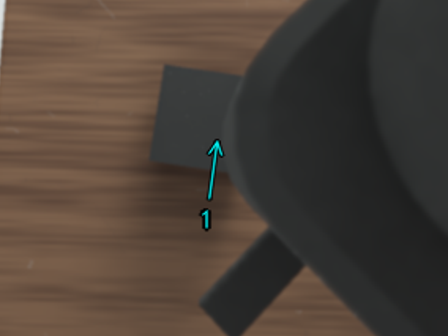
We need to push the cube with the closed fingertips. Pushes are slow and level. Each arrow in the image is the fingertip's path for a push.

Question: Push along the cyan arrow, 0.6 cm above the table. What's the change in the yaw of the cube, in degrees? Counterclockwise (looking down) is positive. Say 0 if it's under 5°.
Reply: 21
